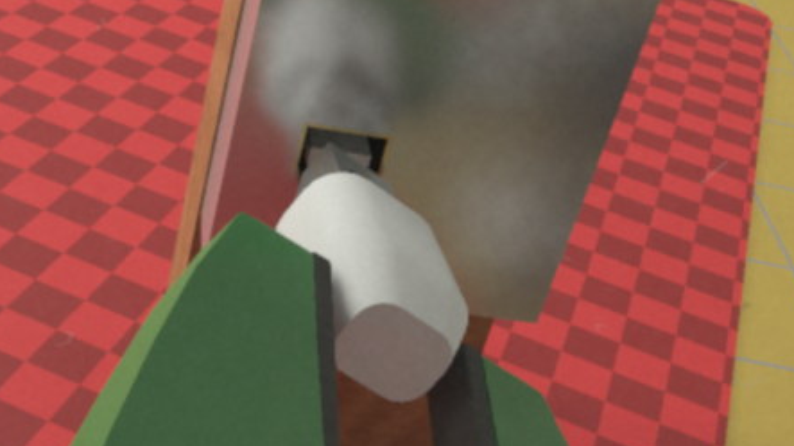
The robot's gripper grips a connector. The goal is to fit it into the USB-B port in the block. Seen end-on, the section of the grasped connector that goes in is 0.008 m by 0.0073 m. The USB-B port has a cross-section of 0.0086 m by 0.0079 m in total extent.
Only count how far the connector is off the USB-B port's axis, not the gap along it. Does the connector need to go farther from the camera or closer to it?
Closer to the camera, by 2 mm.

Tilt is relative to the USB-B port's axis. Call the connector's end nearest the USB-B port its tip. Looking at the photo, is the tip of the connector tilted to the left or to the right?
To the left.

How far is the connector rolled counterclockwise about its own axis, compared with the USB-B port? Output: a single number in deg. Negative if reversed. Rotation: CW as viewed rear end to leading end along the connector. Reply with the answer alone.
-27

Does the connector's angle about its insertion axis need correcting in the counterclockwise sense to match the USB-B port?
Yes.

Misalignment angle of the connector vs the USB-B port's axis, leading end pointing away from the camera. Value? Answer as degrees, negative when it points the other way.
+7

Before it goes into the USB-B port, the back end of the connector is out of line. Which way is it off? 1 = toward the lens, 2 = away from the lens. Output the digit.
1

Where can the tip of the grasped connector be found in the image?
(336, 187)

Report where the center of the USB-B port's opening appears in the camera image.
(339, 164)

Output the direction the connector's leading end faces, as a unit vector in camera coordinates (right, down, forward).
[-0.10, -0.40, 0.91]

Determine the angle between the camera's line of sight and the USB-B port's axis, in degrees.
32 degrees

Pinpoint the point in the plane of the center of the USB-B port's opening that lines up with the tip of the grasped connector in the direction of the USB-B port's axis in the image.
(335, 179)

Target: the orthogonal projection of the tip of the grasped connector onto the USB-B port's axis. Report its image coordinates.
(340, 172)

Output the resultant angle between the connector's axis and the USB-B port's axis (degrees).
8 degrees
